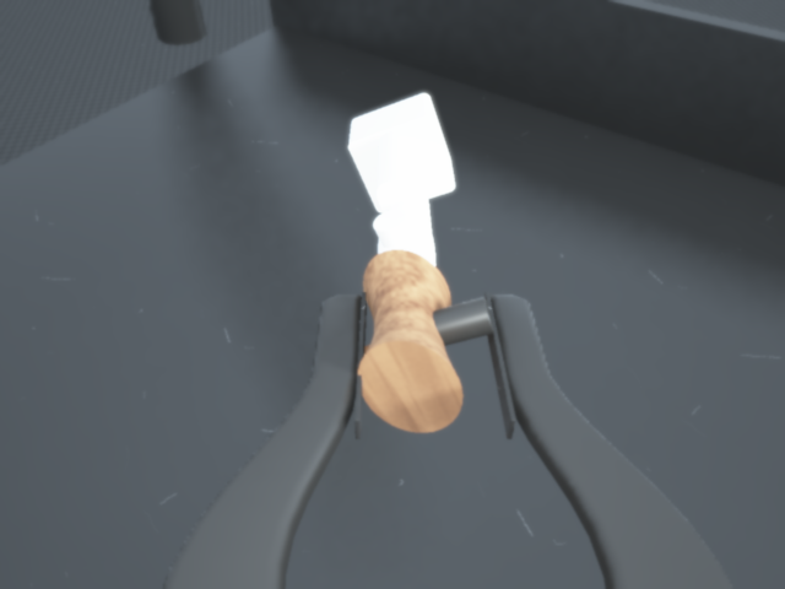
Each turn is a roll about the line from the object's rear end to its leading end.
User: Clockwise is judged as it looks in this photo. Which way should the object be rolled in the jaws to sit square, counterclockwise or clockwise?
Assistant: Clockwise
